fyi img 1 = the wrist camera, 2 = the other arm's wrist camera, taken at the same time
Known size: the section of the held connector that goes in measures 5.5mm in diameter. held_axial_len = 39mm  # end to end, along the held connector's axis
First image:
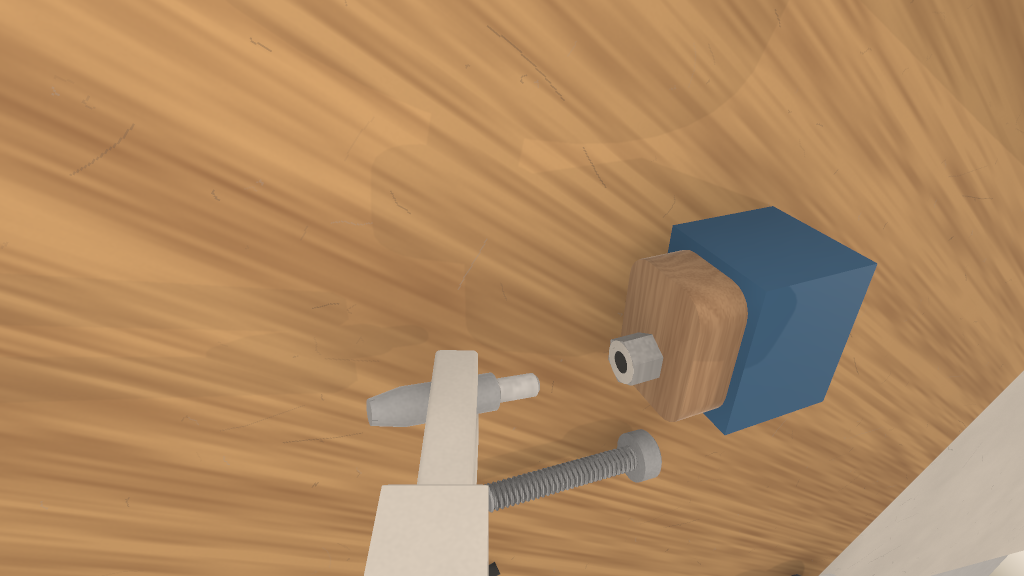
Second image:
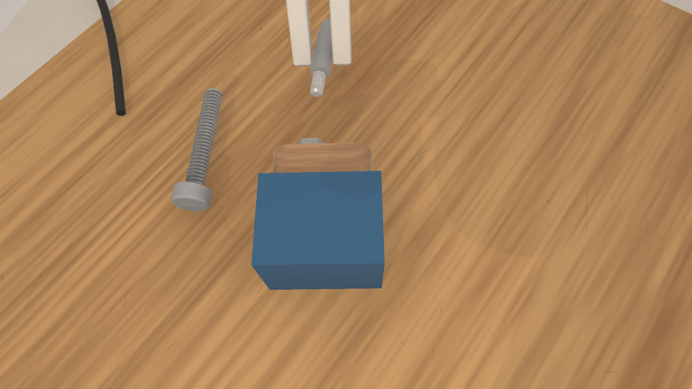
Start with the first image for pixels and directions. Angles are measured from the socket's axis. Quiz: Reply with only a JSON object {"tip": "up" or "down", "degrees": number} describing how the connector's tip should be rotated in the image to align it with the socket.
{"tip": "up", "degrees": 5.1}
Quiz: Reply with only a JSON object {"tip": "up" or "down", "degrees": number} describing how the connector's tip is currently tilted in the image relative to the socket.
{"tip": "down", "degrees": 5.1}
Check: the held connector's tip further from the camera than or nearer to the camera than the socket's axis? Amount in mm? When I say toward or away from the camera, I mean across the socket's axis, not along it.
nearer, 2.0 mm
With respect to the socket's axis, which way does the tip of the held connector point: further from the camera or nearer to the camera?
further
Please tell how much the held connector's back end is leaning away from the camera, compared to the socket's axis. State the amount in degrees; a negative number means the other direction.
-5.2
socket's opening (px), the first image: [620, 362]
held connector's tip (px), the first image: [536, 384]
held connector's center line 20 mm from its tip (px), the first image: [455, 397]
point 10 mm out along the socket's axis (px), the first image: [585, 371]
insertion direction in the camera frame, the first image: [0.92, -0.19, 0.34]
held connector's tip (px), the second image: [316, 94]
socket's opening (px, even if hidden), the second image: [311, 145]
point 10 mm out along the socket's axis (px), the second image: [311, 124]
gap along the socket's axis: 23.9 mm
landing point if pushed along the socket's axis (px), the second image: [314, 143]
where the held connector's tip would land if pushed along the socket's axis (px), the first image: [624, 360]
